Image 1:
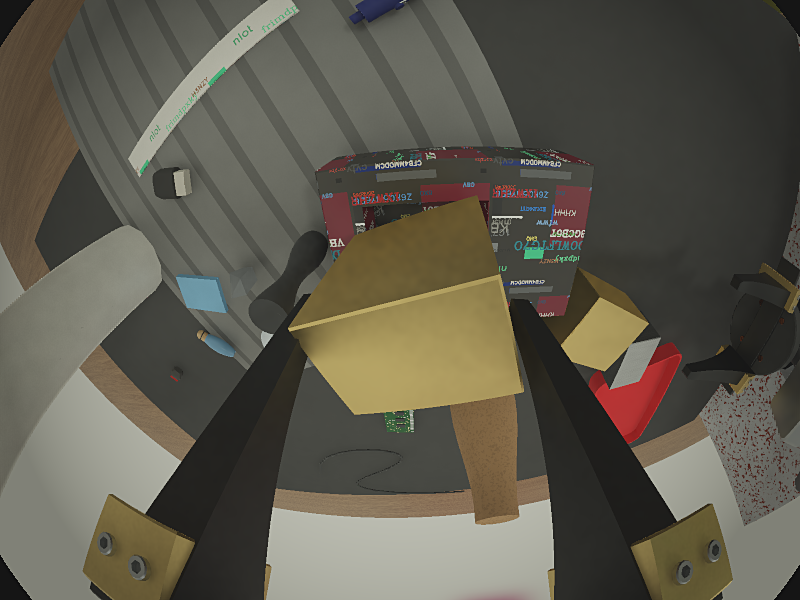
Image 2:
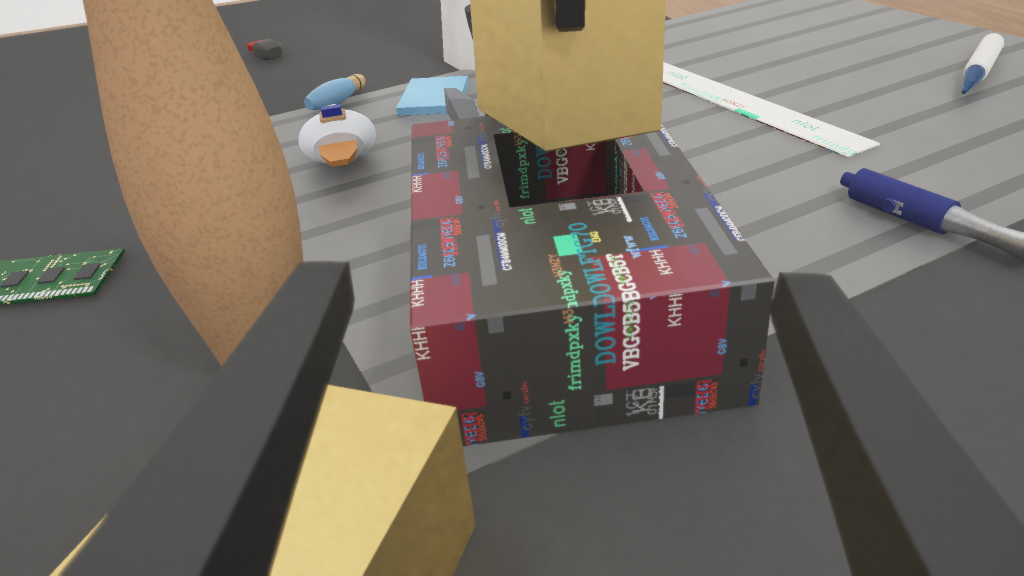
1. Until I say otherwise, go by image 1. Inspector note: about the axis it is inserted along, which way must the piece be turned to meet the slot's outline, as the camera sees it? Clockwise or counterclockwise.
clockwise
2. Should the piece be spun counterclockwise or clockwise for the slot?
Clockwise
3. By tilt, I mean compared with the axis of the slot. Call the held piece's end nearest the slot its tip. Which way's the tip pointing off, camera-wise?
Away from the camera.
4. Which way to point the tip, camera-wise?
Toward the camera.
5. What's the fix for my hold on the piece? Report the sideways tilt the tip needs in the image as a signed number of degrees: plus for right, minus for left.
-6°
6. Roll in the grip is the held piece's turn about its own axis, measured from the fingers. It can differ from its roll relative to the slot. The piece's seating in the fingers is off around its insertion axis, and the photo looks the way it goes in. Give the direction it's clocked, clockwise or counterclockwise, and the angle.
counterclockwise, 23°
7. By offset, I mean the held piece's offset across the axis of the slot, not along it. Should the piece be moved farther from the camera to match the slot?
Yes
